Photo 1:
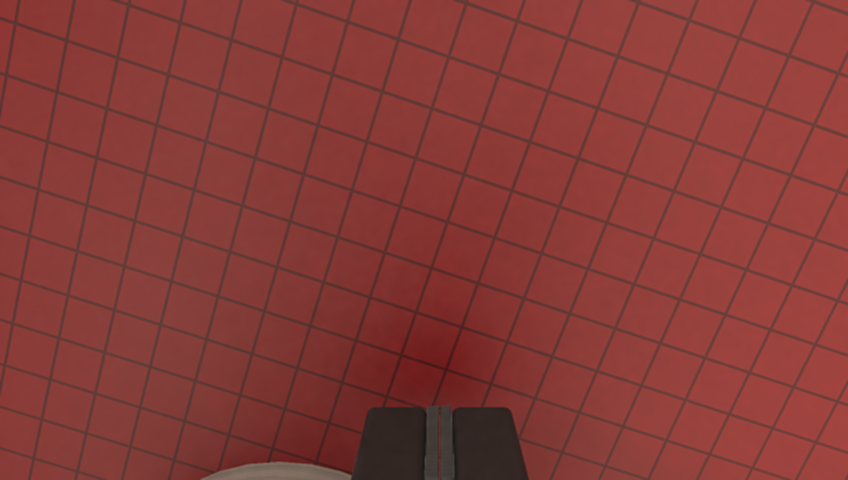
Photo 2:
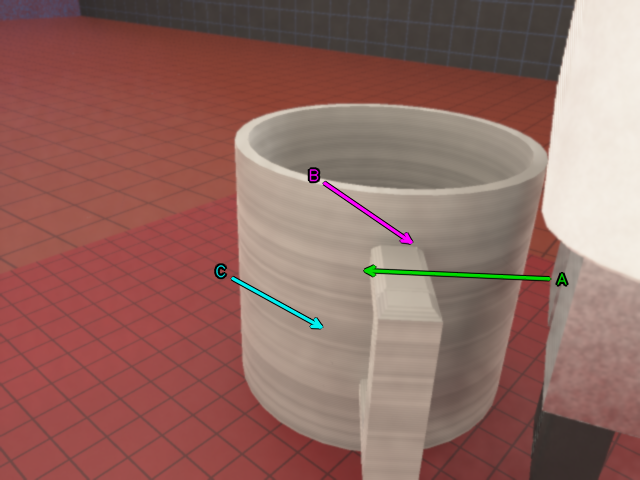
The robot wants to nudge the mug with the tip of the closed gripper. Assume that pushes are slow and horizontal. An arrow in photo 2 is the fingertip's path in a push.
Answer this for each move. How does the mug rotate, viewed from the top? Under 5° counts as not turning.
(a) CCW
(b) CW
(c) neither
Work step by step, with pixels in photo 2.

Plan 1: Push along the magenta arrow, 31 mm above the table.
Center of mass: (376, 285)
Path: (324, 183) to (410, 242)
Looking along the push, its line passes 29 mm left of the center of mass.
Pushing on the left turns it clockwise.
Answer: b
